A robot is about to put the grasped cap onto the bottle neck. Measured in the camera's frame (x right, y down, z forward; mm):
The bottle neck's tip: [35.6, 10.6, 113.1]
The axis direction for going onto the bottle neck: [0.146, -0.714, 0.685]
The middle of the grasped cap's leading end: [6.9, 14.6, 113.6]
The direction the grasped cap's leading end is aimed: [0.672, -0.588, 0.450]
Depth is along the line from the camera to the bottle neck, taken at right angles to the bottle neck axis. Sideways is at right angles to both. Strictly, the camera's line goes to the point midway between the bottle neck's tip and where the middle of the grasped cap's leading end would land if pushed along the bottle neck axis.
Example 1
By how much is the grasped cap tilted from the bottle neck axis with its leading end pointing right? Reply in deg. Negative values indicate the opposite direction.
34

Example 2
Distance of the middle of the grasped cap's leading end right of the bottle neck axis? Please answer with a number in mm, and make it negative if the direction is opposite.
-28

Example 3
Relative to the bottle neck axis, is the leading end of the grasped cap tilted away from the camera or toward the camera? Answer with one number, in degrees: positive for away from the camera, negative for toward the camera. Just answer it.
-1
